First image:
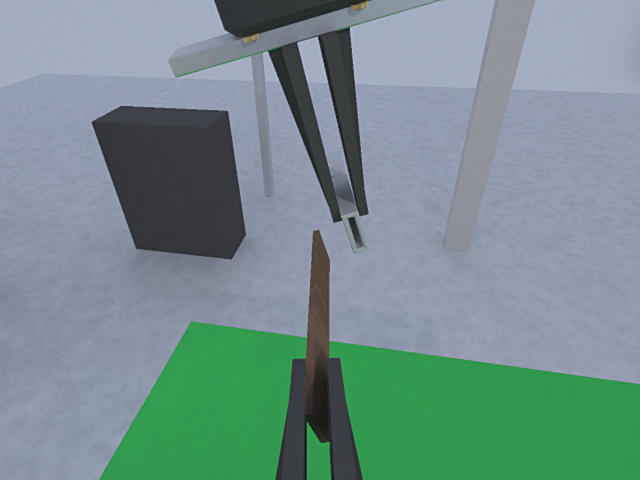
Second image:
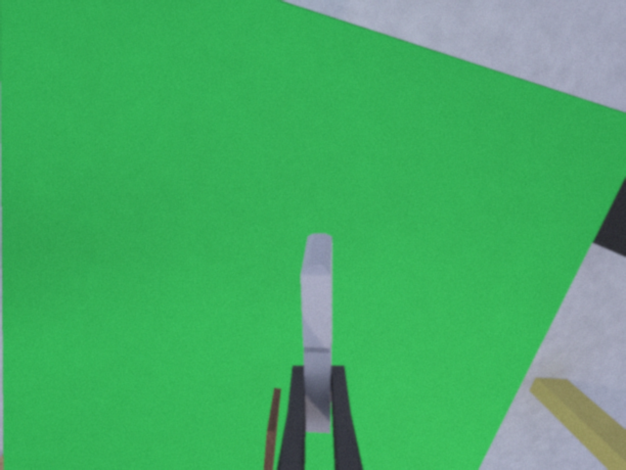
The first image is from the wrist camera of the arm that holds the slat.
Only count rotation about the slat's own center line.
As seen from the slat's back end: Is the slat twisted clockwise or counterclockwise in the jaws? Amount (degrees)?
15° counterclockwise

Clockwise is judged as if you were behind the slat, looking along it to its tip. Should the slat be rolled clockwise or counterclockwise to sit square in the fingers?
Clockwise

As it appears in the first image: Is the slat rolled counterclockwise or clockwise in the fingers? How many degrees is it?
15° counterclockwise

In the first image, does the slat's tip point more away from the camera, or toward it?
Away
